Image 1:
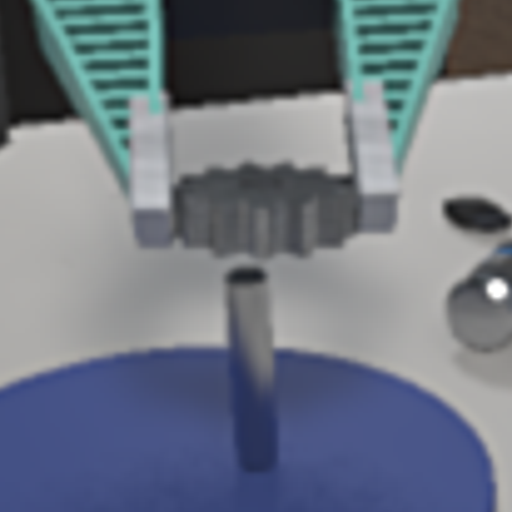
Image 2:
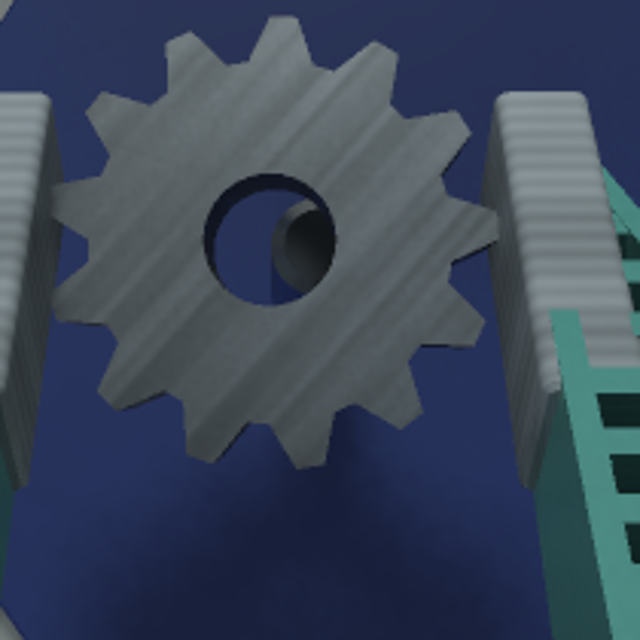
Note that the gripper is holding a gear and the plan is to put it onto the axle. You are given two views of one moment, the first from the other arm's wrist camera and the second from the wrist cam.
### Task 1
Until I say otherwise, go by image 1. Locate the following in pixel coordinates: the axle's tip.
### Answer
[245, 271]

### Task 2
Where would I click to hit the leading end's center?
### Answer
[264, 233]

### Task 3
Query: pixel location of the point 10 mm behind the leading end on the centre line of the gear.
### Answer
[264, 186]

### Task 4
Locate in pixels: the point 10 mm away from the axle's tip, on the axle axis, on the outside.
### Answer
[242, 226]

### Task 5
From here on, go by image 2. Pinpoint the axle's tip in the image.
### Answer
[321, 245]

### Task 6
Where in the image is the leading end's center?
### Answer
[275, 250]

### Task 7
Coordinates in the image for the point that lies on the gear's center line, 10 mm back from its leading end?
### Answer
[269, 240]

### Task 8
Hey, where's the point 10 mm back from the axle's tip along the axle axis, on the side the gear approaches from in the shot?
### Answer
[324, 229]

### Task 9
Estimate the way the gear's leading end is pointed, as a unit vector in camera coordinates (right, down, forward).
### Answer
[0.05, 0.11, 0.99]

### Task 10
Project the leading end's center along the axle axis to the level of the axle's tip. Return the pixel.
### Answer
[275, 261]

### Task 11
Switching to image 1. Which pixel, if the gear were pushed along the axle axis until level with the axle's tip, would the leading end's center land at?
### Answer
[266, 267]

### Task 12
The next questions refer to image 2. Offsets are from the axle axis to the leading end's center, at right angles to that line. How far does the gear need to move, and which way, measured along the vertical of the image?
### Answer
2 mm toward the top

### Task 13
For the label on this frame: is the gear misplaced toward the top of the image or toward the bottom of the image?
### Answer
Bottom

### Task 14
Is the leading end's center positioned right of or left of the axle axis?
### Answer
left

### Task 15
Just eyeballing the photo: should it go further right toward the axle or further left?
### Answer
It should go further right.

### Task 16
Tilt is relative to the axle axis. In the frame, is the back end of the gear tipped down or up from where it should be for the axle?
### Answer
down

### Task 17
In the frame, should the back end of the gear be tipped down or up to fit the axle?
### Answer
up

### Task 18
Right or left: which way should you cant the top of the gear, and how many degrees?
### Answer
Right, 3 degrees

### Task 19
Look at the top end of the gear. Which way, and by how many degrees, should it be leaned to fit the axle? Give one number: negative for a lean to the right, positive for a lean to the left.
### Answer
-3°

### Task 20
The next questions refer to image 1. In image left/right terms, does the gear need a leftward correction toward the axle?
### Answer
Yes

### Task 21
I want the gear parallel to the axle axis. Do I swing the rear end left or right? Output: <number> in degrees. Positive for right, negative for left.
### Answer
-3

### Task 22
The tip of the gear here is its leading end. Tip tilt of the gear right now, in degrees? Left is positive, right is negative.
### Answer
+3°
